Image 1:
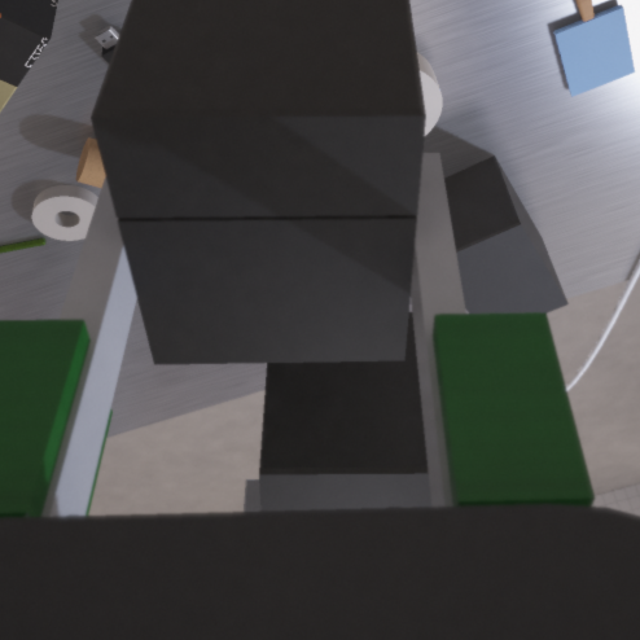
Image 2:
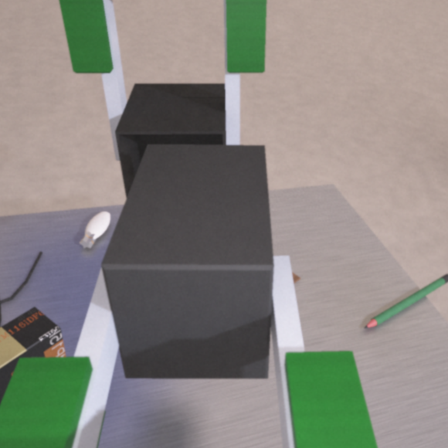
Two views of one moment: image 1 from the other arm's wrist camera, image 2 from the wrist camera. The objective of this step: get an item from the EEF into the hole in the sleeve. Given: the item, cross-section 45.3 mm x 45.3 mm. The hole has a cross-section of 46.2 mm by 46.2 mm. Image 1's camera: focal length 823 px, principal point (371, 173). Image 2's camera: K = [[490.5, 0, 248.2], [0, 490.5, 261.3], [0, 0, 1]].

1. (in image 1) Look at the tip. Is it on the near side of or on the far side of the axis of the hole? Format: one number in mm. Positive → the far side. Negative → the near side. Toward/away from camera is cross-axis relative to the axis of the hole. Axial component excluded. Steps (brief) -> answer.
Image 1: tip at (362, 383), hole at (285, 268)
Image 2: tip at (208, 195), hole at (175, 179)
Let g be the gap along the axis, d the offset away from image 1's camera, and s the offset to the right in image 1
s ≈ 16.9 mm
In image 1 it looks 28.0 mm out along the axis: 0.66 g - 0.75 d + 0.05 s = 28.0
In image 2 it looks 3.6 mm out along the axis: 0.5 g + 0.85 d - 0.17 s = 3.6
Solving: g = 29.8 mm, d = -9.9 mm
=> -9.9

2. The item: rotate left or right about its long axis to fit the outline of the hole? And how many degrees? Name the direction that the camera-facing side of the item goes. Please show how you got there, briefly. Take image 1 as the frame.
Across its tip, its midline runs from (269, 382) to (454, 383)
Matched to the hole, that would run from (269, 382) to (454, 383)
So it's rolled about 0°
=> 0°

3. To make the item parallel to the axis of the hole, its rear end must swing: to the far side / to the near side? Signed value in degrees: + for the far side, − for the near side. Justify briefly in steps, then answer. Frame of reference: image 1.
Tip at (362, 383)
50 mm back along its center line: (353, 493)
If it were straight, that would be at (359, 487)
The difference has a component of 6.4 px to the near side
At about 3.48 px/mm, that's 6.4 / 3.48 = 1.8 mm
Its rear end leans asin(1.8 / 50) = 2° that way, so its tip points to the far side
=> 2

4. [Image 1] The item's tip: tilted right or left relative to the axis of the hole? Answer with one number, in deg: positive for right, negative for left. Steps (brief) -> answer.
Tip at (362, 383)
50 mm back along its center line: (353, 493)
If it were straight, that would be at (359, 487)
The difference has a component of 6.0 px left
At about 3.65 px/mm, that's 6.0 / 3.65 = 1.6 mm
Its rear end leans asin(1.6 / 50) = 2° that way, so its tip points right
=> 2
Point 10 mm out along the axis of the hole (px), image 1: (287, 298)
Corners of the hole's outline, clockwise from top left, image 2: (118, 134), (222, 133), (224, 219), (132, 220)
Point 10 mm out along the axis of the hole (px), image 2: (173, 190)
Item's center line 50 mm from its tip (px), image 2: (199, 268)
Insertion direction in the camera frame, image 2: [-0.04, -0.63, 0.78]
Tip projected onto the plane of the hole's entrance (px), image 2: (210, 161)
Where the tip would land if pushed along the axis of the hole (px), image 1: (364, 302)
